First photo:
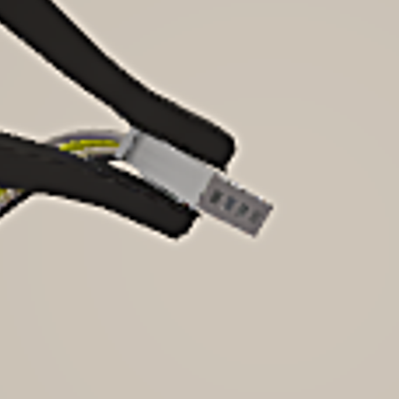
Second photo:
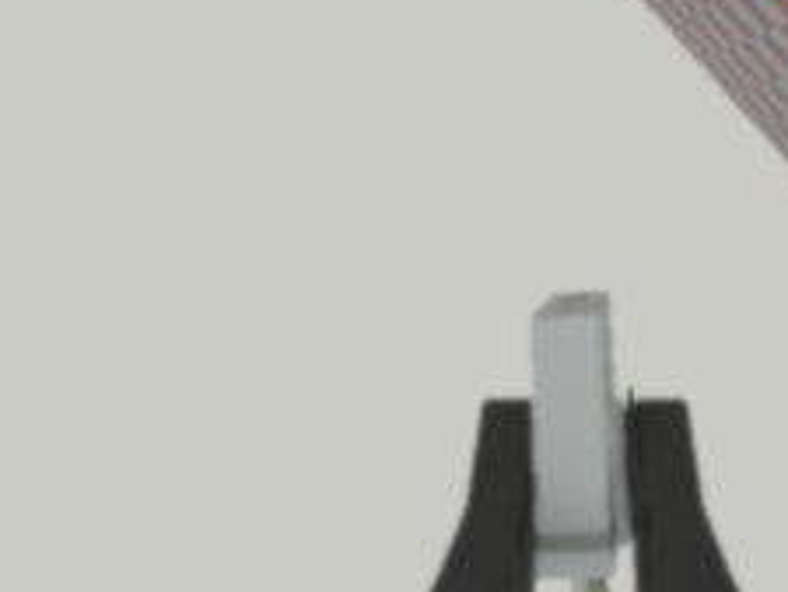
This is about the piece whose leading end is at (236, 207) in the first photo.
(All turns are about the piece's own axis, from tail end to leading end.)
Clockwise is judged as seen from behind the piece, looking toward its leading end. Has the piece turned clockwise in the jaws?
no
